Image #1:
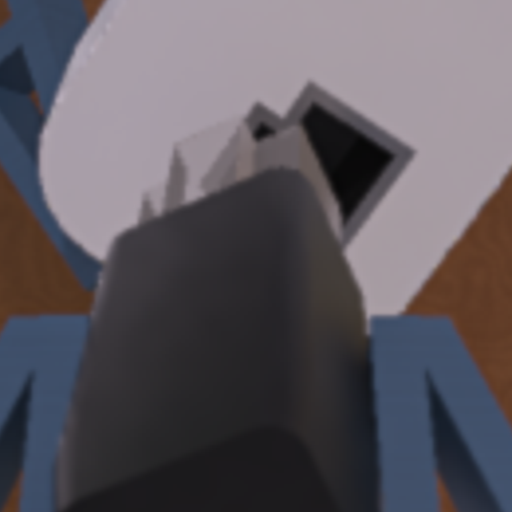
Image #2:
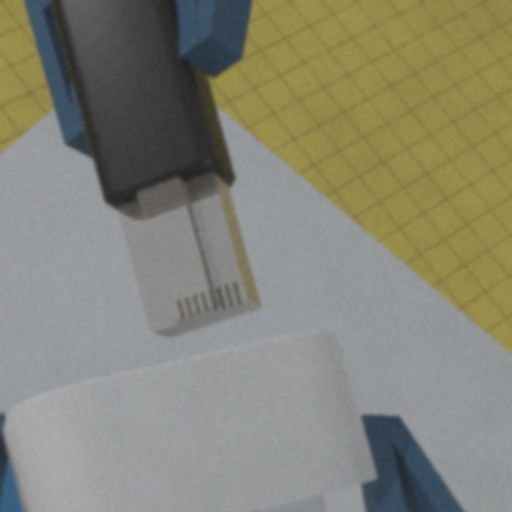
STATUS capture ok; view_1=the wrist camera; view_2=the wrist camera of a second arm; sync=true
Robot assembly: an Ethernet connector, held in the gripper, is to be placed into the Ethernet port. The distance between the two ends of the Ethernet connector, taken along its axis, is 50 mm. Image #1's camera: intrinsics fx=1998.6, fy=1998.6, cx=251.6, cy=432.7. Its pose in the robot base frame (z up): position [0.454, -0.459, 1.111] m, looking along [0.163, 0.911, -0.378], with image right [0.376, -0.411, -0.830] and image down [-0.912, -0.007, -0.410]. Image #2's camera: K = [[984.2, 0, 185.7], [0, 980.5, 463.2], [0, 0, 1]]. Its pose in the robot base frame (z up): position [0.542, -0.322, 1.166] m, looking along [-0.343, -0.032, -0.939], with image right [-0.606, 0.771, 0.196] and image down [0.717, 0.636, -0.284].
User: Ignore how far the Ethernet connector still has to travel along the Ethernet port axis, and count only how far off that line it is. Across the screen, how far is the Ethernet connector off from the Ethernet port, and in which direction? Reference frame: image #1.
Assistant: 4.5 mm to the left
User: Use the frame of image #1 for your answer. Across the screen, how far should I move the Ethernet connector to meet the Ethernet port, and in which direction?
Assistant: 4.5 mm to the right
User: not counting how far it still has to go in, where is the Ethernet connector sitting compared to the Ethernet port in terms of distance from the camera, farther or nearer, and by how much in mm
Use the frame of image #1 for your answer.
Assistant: nearer, 1.6 mm
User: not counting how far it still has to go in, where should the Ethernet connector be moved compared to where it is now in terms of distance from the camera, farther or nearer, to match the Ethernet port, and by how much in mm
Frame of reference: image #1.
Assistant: farther, 1.6 mm
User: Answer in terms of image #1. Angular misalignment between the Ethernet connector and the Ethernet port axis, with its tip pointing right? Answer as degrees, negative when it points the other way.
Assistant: 0
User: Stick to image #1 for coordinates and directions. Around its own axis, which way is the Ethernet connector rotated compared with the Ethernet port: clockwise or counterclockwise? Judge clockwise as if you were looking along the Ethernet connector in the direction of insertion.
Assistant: clockwise
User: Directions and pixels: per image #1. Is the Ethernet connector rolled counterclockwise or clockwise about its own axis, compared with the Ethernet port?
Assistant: clockwise
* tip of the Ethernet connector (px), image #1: (242, 198)
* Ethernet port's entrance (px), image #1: (306, 195)
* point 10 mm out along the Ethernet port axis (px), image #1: (306, 244)
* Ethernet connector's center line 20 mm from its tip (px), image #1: (233, 309)
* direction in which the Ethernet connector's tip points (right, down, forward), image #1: [0.02, -0.43, 0.90]
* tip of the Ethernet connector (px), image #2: (207, 320)
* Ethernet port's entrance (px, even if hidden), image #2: (202, 379)
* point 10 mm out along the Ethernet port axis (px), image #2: (179, 298)
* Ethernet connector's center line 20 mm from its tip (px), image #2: (161, 153)
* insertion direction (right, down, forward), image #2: [0.26, 0.96, -0.05]
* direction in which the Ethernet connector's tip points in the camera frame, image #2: [0.26, 0.96, -0.05]
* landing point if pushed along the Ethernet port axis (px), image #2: (220, 369)
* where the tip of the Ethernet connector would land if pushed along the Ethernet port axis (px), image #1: (244, 171)
